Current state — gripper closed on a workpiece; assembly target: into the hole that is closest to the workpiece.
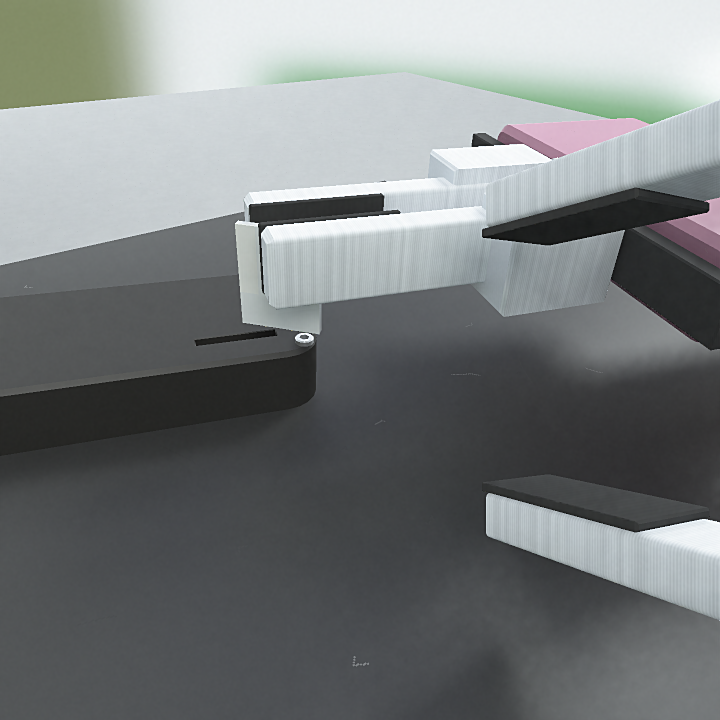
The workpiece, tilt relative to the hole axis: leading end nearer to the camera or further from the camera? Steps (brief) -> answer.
If it were straight, the workpiece would be seen about 60° from end-on
It's seen about 58° from end-on
Its tail end leans 60 - 58 = 2° nearer to the camera, so its leading end points further from the camera
Answer: further
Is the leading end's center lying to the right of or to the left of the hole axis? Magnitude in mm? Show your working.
Leading end at (281, 327), hole at (236, 337)
Gap along the axis ≈ 10.4 mm
Pushed straight in, it lands at (282, 356)
Its miss has a component of 45.1 px to the right
Scale that way ≈ 3.21 px/mm
Offset = 45.1 / 3.21 = 14.0 mm
Answer: right, 14.0 mm
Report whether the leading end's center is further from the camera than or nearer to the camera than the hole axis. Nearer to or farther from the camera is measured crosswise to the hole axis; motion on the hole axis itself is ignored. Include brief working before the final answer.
Leading end at (281, 327), hole at (236, 337)
Gap along the axis ≈ 10.4 mm
Pushed straight in, it lands at (282, 356)
Its miss has a component of 20.9 px nearer to the camera
Scale that way ≈ 1.66 px/mm
Offset = 20.9 / 1.66 = 12.6 mm
Answer: nearer
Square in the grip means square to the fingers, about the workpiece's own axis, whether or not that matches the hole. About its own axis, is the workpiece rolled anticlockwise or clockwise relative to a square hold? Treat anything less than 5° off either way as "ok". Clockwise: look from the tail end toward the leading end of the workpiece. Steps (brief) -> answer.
Across its leading end, its midline runs from (243, 321) to (320, 333)
Square in the fingers, that would run from (241, 332) to (320, 321)
So it's rolled about 31° clockwise
Answer: clockwise
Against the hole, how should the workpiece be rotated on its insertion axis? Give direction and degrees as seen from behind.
Anticlockwise 31°
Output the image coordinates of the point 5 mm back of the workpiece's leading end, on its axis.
(281, 312)
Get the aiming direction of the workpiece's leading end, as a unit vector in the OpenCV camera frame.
[-0.04, 0.82, 0.57]
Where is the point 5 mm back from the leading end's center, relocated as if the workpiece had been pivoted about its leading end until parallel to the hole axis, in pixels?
(281, 312)
